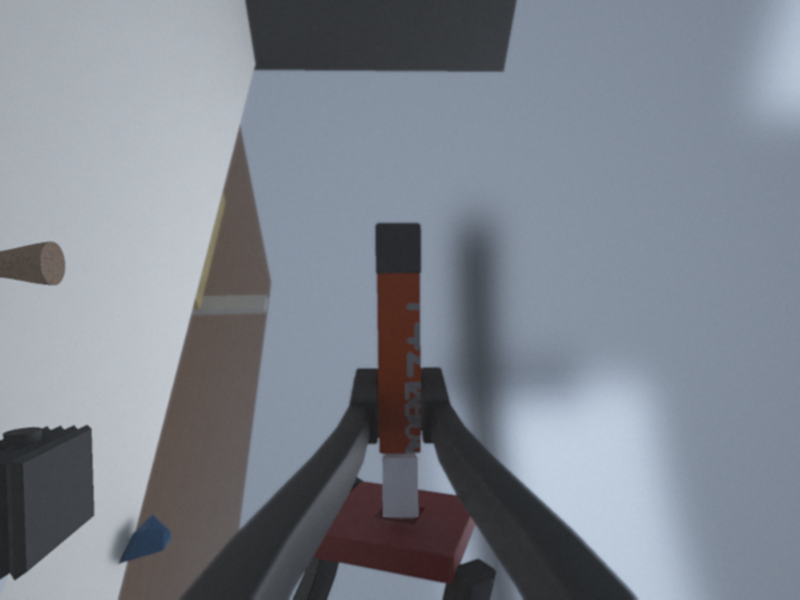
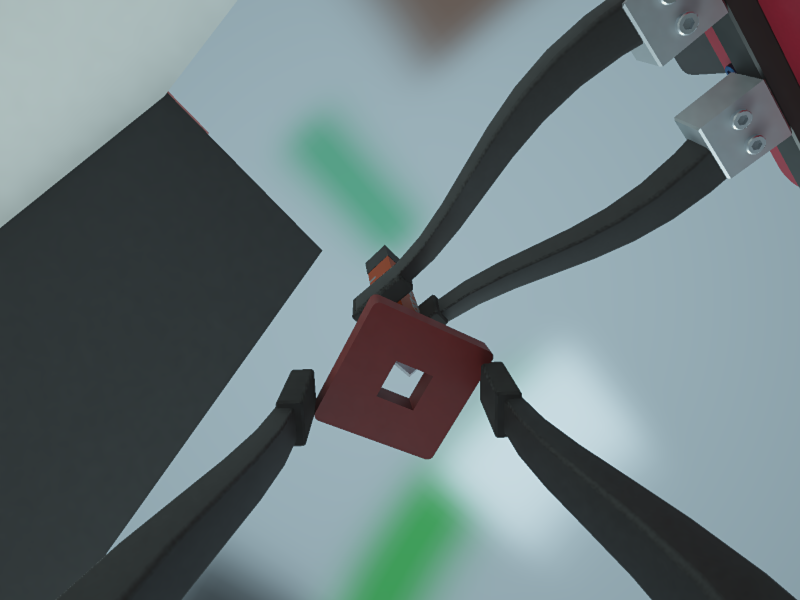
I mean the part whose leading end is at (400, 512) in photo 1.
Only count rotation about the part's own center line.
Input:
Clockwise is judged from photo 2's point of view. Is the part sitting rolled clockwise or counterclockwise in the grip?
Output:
Clockwise
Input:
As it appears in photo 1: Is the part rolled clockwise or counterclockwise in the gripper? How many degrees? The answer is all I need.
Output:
Counterclockwise, 30.0°
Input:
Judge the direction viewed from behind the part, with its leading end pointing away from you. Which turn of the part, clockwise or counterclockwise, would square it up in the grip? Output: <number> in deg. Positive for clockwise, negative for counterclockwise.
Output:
-30.0
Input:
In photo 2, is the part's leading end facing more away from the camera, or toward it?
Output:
Away
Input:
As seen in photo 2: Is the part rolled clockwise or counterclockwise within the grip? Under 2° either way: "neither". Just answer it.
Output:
Clockwise
